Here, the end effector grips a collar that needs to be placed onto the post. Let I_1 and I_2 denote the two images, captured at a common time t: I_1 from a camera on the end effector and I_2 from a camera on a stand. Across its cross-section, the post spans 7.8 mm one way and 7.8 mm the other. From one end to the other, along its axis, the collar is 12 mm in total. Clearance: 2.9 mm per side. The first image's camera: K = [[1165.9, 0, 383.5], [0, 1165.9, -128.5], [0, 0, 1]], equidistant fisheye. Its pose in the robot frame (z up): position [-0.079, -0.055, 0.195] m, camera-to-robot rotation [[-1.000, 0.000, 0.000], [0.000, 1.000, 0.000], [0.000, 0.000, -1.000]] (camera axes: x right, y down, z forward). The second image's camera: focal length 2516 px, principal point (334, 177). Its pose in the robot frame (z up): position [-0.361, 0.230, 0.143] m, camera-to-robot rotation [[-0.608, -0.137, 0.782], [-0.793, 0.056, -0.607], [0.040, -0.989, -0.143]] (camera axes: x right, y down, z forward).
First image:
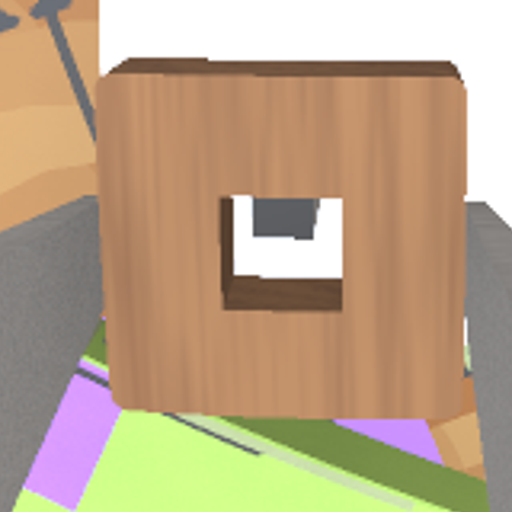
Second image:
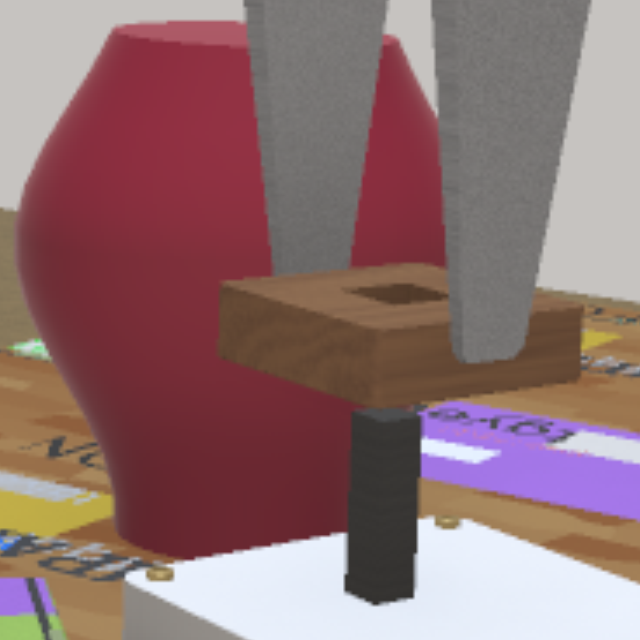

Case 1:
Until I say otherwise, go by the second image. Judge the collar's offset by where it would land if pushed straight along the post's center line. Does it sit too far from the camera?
No.
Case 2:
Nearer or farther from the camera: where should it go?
farther
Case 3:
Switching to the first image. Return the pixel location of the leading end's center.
(289, 224)
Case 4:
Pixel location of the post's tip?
(282, 210)
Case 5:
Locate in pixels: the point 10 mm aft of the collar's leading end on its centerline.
(282, 250)
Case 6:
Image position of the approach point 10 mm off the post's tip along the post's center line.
(275, 233)
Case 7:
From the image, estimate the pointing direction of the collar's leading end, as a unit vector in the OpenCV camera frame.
[0.00, 0.00, 1.00]
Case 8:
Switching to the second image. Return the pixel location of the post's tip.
(387, 413)
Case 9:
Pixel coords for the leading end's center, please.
(397, 368)
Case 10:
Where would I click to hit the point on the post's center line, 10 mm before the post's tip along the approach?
(390, 350)
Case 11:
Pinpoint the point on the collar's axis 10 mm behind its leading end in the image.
(400, 305)
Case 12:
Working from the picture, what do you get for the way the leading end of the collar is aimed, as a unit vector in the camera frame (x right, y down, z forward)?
[-0.04, 0.99, 0.14]
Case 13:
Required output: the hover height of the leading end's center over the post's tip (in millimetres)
7.5
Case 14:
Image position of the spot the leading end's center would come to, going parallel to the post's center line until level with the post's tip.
(395, 415)
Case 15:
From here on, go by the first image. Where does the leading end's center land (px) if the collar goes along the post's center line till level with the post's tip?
(293, 207)
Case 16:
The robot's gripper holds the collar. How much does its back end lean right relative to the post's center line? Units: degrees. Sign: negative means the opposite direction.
0.0
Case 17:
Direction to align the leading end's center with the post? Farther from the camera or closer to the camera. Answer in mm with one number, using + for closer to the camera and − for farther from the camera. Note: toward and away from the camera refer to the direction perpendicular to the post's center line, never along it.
-0.8
